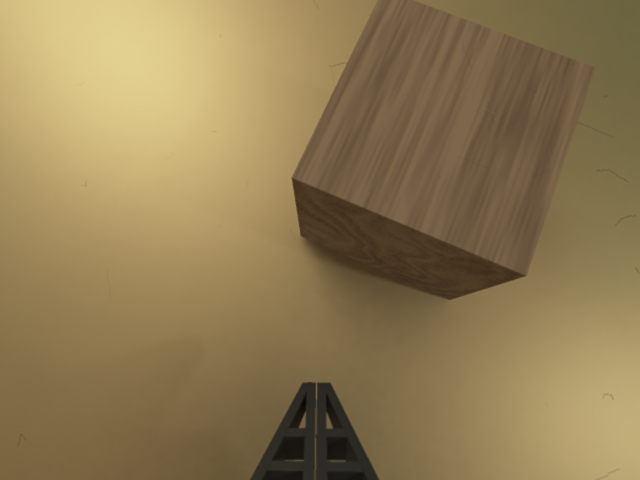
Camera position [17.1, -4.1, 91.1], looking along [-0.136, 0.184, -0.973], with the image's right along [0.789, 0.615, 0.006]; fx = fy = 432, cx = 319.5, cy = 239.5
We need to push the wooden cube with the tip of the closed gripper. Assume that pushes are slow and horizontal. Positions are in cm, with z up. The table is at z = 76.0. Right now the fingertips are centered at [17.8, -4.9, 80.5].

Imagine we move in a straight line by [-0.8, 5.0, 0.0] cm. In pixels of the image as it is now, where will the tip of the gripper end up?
[411, 207]

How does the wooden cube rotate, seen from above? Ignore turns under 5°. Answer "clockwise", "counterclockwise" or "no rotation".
no rotation

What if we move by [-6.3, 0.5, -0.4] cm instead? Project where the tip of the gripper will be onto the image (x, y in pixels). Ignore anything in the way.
[137, 216]
